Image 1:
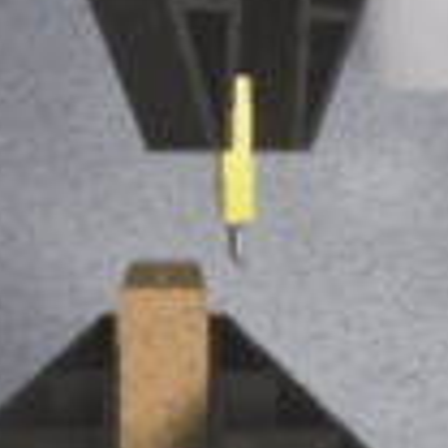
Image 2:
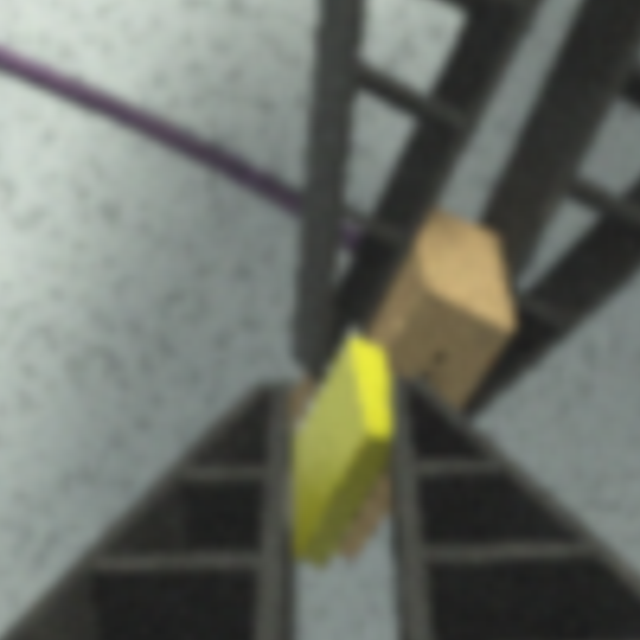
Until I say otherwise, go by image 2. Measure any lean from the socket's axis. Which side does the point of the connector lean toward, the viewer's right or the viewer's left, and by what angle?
The viewer's left, 4°
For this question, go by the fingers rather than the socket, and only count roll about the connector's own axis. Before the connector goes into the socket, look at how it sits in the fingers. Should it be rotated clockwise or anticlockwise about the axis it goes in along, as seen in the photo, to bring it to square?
It should be rotated anticlockwise.
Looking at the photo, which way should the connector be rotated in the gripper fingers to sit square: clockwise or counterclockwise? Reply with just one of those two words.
counterclockwise
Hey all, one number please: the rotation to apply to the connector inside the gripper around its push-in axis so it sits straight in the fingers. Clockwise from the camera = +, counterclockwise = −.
-28°
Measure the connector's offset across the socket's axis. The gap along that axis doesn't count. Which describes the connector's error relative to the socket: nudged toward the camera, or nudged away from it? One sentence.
It's nudged toward the camera.
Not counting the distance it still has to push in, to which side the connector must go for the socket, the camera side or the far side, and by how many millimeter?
To the far side, 5.1 mm.
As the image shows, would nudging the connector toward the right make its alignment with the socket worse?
No
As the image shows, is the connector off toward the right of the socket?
No
